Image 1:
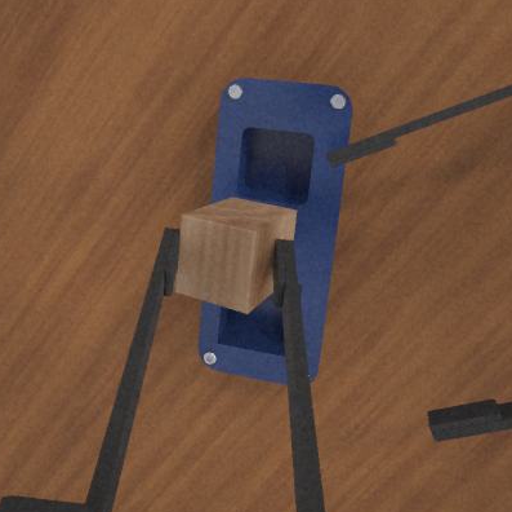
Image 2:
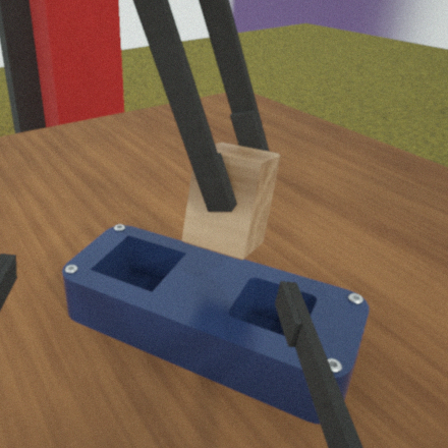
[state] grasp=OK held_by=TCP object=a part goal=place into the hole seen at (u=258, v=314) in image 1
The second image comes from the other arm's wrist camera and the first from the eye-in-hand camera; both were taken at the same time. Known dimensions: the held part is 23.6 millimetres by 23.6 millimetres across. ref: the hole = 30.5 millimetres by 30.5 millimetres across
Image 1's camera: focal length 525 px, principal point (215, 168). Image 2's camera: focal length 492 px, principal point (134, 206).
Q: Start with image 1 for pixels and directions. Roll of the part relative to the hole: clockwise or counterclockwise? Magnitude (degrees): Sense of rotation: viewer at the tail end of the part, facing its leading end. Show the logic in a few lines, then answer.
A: Across its leading end, its midline runs from (257, 268) to (264, 205)
Matched to the hole, that would run from (257, 268) to (264, 205)
So it's rolled about 0°
=> 0°
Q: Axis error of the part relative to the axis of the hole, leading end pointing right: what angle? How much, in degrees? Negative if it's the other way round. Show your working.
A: Leading end at (260, 236)
30 mm back along its center line: (221, 258)
If it were straight, that would be at (246, 265)
The difference has a component of 26.7 px left
At about 3.49 px/mm, that's 26.7 / 3.49 = 7.7 mm
Its tail end leans asin(7.7 / 30) = 15° that way, so its leading end points right
=> 15
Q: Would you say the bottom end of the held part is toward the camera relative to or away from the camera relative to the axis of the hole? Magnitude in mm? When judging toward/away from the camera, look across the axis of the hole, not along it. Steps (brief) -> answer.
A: Image 1: leading end at (260, 236), hole at (258, 314)
Image 2: leading end at (223, 243), hole at (139, 261)
Let g be the gap along the axis, d the offset away from image 1's camera, and s the offset to the right in image 1
s ≈ -9.2 mm
In image 1 it looks -24.4 mm out along the axis: 0.42 g + 0.9 d + 0.05 s = -24.4
In image 2 it looks 5.6 mm out along the axis: 0.81 g + 0.42 d - 0.4 s = 5.6
Solving: g = 21.3 mm, d = -36.6 mm
=> 36.6 mm toward
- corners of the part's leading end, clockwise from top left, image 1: (234, 199), (295, 211), (287, 276), (228, 260)
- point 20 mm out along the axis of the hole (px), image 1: (251, 338)
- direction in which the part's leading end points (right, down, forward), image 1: [0.46, -0.10, 0.88]
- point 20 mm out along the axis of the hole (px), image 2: (137, 221)
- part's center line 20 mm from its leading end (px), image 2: (232, 192)
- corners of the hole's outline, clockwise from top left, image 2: (89, 269), (128, 235), (186, 253), (152, 292)
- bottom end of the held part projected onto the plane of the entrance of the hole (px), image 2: (220, 287)
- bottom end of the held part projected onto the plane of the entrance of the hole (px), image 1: (267, 221)
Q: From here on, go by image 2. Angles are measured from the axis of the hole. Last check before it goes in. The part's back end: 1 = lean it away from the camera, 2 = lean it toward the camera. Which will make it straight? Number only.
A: 2
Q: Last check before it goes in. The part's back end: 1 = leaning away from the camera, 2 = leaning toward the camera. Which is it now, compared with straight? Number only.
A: 1
